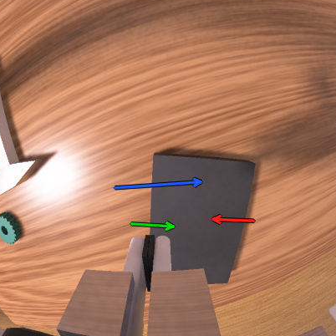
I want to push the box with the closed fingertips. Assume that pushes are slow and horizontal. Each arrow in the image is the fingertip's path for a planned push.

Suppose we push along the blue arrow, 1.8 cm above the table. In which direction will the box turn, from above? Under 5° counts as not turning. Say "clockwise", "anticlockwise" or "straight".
clockwise
